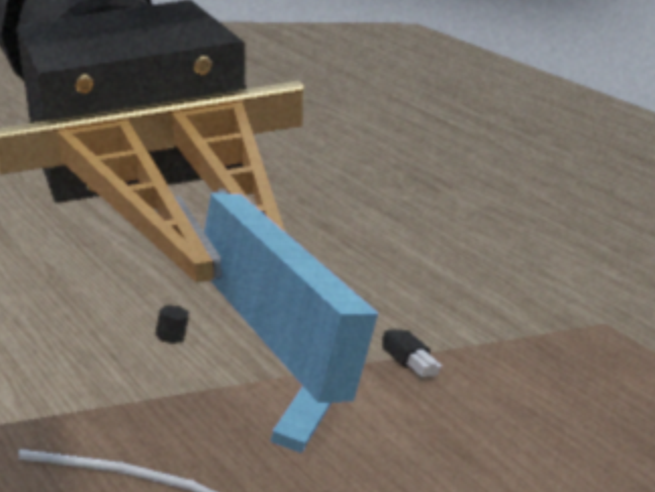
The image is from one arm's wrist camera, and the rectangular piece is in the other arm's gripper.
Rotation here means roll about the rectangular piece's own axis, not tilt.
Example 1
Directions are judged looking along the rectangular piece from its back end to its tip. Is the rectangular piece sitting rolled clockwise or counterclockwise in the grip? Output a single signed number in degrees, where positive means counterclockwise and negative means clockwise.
+13
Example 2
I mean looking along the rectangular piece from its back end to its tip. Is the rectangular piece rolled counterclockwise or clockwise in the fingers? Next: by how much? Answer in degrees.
13 degrees counterclockwise
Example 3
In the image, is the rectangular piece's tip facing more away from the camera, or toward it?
toward
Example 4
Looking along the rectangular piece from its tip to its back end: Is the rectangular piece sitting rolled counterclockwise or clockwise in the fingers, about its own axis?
clockwise
